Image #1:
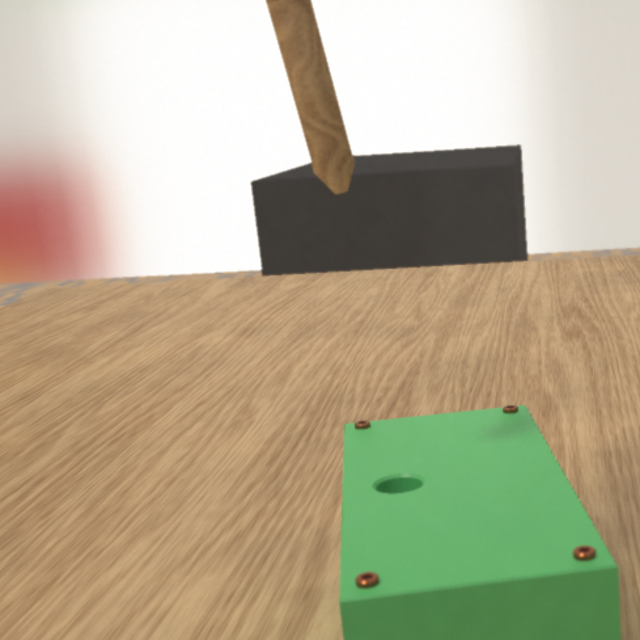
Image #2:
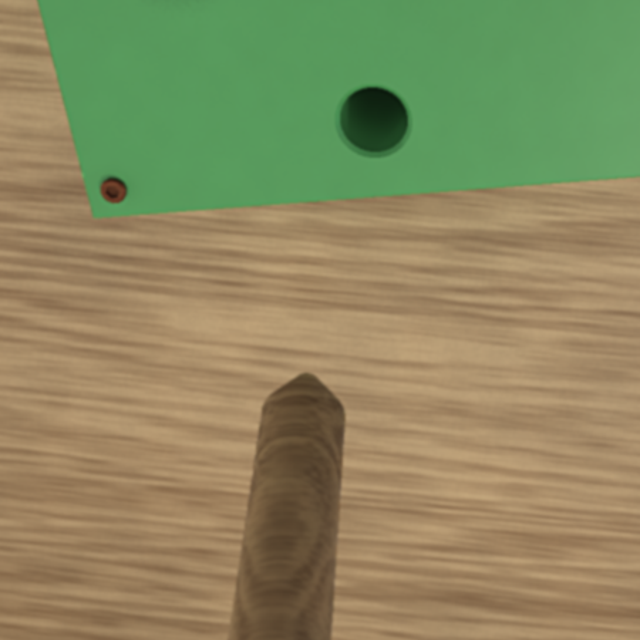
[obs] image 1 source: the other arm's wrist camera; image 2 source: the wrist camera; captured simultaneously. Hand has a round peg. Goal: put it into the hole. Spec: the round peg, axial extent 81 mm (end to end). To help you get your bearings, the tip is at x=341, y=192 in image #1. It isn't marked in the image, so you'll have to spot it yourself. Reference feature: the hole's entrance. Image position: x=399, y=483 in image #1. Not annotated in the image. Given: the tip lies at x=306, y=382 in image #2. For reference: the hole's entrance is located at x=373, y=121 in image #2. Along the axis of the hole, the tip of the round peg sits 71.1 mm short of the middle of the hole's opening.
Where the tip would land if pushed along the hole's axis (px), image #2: x=372, y=158
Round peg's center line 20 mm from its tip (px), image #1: x=316, y=103
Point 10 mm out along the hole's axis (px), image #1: x=395, y=444
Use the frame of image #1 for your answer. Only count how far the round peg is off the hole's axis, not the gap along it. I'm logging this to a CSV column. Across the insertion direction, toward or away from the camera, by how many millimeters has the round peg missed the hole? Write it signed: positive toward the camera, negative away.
-1
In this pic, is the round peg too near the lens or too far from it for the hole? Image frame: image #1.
Too far
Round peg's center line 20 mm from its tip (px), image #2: x=293, y=509
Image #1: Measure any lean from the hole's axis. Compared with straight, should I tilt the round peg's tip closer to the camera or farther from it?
Closer to the camera.
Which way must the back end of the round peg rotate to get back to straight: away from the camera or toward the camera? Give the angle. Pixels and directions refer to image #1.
Away from the camera, 4°
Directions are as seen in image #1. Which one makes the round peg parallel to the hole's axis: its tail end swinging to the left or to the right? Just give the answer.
Right
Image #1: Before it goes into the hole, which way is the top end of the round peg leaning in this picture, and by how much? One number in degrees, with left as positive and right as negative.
9°
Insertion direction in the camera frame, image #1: [0.06, 0.96, 0.26]
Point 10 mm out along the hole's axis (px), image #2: x=366, y=142
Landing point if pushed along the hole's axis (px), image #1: x=371, y=484
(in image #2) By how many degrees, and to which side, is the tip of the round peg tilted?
7° to the left
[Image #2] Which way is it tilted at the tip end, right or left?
left
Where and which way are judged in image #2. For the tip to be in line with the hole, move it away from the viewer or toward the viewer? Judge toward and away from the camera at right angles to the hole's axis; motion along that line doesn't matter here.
Toward
